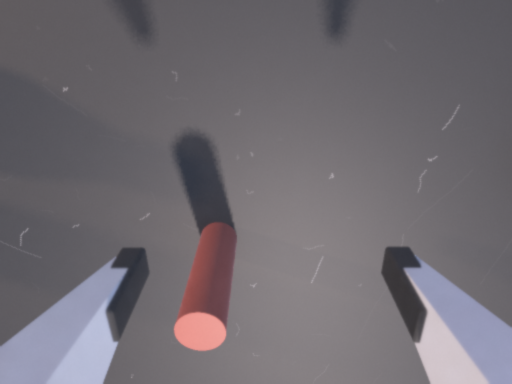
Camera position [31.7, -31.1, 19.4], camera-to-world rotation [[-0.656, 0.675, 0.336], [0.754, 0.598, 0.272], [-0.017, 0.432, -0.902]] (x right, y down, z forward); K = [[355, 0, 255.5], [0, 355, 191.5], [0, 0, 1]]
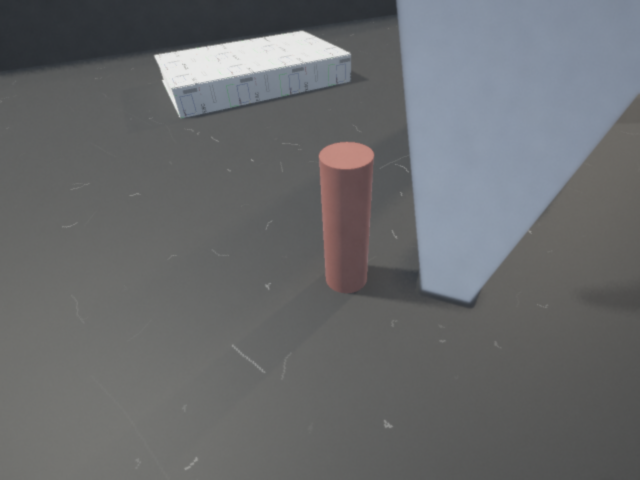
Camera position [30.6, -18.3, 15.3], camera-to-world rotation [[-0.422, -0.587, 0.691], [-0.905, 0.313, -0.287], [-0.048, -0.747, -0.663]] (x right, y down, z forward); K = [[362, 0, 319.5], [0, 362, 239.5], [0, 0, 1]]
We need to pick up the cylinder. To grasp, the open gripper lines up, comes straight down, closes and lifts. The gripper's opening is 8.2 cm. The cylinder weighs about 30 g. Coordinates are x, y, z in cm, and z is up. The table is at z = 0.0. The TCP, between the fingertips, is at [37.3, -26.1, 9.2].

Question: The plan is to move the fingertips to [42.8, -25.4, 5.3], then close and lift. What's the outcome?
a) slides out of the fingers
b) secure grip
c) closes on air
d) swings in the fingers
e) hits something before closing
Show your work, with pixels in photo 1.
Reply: Open fingertips: [122, 287] and [284, 287]
Their height above the table: 5.3 cm
Way in: clear.
The fingers overlap it by 2.4 cm from their tips.
Width at the pads: 2.2 cm
Once gripped, the pads press on it head-on.
Weight: about 30 g
Center of mass: [211, 276], 0.5 cm horizontally from the middle of where it's gripped
The pads can hold that.
Answer: b

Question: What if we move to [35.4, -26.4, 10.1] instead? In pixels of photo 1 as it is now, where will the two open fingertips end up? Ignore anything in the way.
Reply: [165, 236] and [433, 235]
